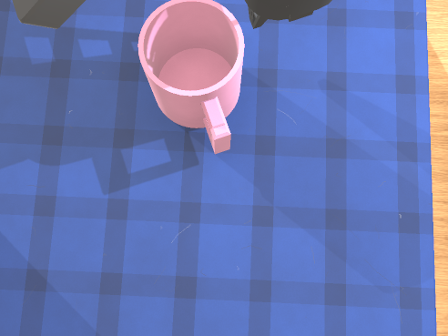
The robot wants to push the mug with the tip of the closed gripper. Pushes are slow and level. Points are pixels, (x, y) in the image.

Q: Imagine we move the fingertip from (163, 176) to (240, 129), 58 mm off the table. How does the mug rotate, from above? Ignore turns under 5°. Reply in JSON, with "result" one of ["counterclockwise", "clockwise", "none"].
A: {"result": "counterclockwise"}

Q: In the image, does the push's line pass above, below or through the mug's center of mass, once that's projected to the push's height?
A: Below it

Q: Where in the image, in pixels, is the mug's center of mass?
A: (197, 78)
